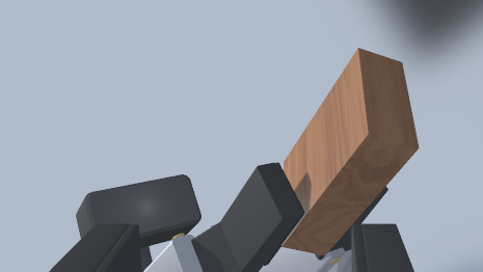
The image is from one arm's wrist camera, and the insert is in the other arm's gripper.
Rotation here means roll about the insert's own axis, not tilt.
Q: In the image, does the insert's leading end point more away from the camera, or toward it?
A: toward

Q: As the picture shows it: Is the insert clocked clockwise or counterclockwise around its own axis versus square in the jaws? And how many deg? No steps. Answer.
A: clockwise, 28°
